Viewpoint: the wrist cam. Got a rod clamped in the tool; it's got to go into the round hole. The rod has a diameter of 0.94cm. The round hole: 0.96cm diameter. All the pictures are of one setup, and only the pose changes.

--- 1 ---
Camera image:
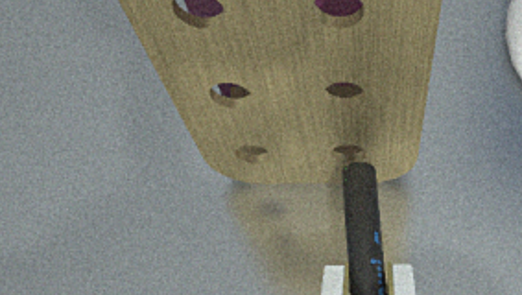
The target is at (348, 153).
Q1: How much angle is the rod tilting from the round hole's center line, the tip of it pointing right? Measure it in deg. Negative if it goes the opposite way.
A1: -4
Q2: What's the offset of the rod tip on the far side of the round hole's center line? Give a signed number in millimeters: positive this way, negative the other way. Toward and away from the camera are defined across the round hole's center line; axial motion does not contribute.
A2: 0
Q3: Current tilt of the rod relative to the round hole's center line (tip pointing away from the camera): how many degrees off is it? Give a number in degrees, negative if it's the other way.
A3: 1

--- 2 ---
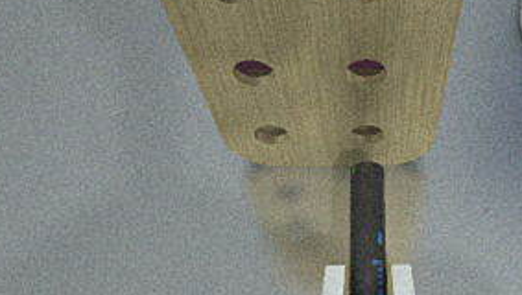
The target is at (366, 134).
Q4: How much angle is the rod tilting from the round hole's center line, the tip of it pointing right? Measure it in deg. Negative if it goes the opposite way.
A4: 0
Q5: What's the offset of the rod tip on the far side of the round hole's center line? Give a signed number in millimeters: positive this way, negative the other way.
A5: 0
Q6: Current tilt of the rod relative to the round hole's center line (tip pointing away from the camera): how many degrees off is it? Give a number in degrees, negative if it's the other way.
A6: 0

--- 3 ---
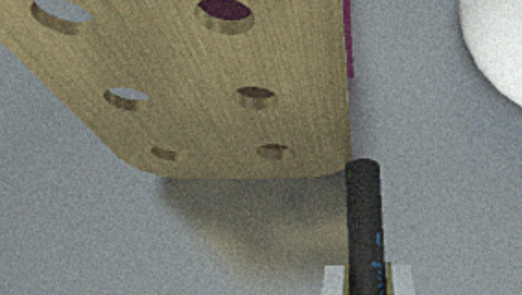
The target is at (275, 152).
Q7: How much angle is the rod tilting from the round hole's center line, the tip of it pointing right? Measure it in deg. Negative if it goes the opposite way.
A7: -2
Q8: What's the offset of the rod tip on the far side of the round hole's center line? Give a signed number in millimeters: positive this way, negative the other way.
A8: 6
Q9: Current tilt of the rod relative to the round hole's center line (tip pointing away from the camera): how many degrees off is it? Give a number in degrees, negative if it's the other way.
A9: 0

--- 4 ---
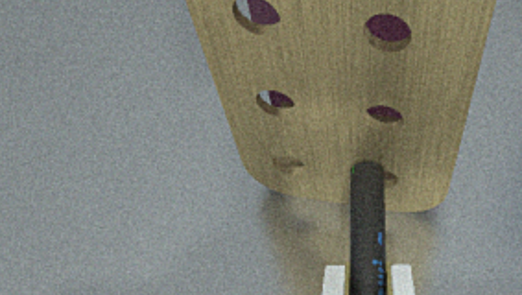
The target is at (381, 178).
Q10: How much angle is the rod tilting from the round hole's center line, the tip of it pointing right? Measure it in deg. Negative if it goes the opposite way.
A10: -10
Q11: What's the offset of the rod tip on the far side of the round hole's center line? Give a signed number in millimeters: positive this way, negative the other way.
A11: -5
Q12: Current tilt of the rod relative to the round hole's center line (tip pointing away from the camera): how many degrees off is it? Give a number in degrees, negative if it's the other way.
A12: -4

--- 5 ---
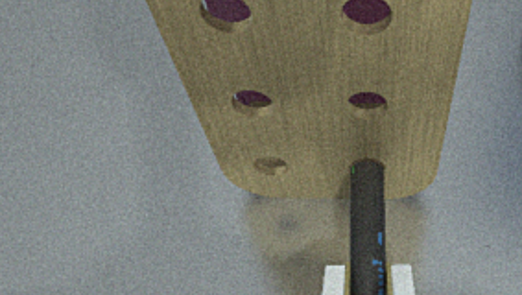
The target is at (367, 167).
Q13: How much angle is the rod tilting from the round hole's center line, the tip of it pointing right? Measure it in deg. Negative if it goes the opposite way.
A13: -1
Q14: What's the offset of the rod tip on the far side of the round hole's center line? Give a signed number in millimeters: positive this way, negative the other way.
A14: 0
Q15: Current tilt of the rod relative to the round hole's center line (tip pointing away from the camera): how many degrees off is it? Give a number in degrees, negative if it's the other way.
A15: -3

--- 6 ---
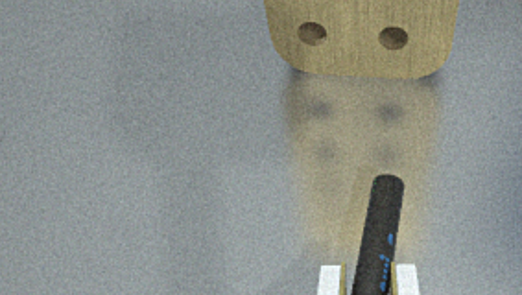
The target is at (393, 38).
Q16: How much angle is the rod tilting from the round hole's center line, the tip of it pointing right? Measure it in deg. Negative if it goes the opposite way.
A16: 5
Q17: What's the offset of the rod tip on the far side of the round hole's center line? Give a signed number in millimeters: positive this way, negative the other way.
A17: 0
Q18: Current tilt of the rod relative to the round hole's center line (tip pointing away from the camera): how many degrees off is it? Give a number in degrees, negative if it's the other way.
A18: 8

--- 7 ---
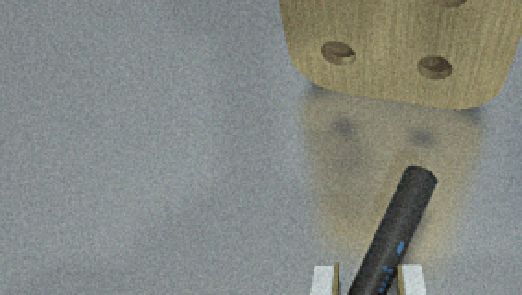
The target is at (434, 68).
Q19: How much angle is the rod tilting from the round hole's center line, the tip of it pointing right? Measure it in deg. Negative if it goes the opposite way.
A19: 15
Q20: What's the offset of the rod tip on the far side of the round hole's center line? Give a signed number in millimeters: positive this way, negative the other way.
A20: 6
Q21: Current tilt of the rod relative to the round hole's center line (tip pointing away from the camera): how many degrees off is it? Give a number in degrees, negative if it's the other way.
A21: -6

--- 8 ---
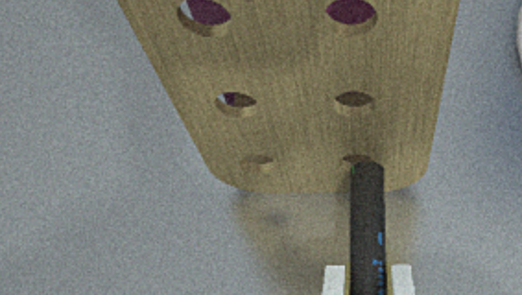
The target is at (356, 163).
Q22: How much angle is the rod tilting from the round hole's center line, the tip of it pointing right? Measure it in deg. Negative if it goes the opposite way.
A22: 0
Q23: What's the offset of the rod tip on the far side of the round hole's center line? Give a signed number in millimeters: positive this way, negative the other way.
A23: 3
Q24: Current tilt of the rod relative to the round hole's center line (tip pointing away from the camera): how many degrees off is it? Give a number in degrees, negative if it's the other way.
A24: 0
